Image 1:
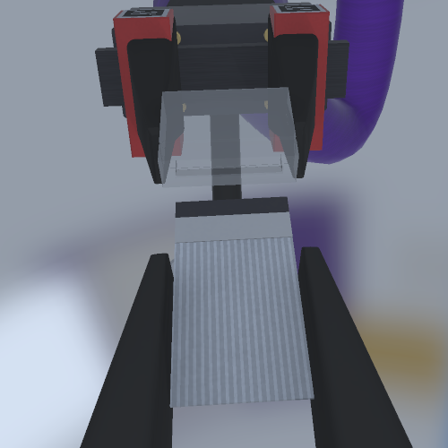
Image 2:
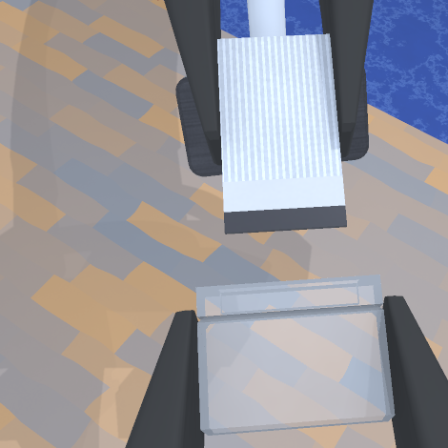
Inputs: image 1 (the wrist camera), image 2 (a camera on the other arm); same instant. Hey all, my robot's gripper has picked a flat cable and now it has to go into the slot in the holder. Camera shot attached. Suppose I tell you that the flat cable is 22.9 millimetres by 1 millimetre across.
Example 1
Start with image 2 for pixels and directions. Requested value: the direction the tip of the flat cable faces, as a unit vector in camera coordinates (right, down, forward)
[0.07, 0.97, -0.22]
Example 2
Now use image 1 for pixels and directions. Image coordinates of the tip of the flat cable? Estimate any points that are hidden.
(231, 200)
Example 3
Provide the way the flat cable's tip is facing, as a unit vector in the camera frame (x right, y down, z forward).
[-0.06, -0.80, 0.60]
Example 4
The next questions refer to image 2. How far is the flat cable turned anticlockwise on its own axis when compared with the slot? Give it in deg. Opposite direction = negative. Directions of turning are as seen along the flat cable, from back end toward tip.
1
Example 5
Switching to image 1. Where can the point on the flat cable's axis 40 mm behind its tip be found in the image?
(242, 396)
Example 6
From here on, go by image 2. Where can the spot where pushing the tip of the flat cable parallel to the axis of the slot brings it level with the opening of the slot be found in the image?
(290, 290)
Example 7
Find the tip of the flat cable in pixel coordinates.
(286, 229)
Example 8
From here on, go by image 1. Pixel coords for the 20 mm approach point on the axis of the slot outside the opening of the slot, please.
(232, 245)
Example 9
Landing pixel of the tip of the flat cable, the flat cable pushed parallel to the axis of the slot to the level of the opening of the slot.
(229, 159)
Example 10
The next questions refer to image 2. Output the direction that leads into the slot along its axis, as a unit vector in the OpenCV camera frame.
[0.07, 0.97, -0.22]
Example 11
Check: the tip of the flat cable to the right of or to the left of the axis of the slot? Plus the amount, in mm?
Right, 0.2 mm
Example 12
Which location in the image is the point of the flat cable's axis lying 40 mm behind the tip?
(273, 41)
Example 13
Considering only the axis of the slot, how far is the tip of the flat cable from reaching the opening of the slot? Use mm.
11.7 mm
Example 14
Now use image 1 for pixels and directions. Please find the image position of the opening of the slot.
(229, 172)
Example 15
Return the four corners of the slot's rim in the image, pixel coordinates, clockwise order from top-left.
(175, 171), (282, 166), (281, 173), (176, 177)
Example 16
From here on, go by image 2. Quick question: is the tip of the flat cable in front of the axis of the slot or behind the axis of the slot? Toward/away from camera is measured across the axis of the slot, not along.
Behind
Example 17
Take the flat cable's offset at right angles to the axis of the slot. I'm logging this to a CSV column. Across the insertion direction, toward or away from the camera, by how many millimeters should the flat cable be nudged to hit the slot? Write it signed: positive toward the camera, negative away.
4.2
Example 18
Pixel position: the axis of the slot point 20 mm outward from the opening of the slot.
(281, 179)
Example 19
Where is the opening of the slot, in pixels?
(288, 286)
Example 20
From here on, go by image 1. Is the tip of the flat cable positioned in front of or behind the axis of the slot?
In front
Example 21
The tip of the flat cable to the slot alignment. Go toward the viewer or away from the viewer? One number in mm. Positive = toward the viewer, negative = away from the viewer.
-4.2
